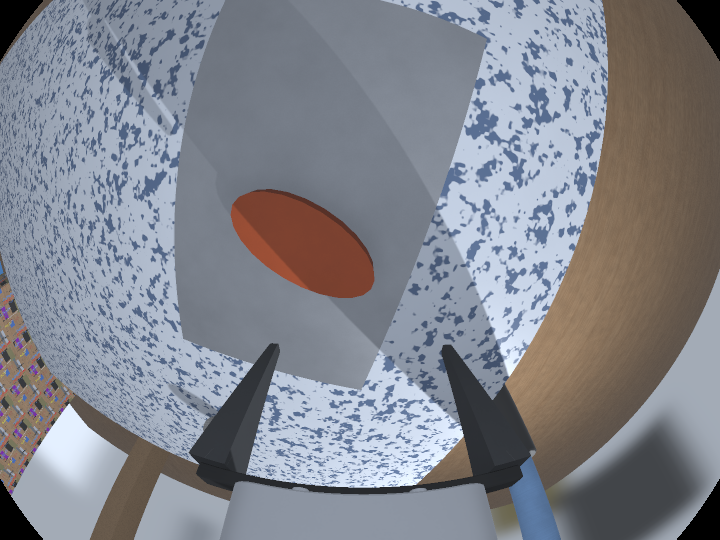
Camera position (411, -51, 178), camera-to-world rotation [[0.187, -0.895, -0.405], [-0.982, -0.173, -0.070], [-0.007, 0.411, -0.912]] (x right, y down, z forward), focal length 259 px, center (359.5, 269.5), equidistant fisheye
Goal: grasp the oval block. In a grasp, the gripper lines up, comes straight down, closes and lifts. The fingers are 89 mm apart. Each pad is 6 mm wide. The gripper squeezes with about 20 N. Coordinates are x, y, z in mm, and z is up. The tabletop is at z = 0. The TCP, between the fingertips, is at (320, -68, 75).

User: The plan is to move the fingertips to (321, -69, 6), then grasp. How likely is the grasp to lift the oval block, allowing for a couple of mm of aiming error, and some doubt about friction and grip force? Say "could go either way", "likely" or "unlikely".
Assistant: unlikely

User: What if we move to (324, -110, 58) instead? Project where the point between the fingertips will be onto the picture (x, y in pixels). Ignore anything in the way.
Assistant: (431, 334)

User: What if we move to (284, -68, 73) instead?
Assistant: (349, 388)
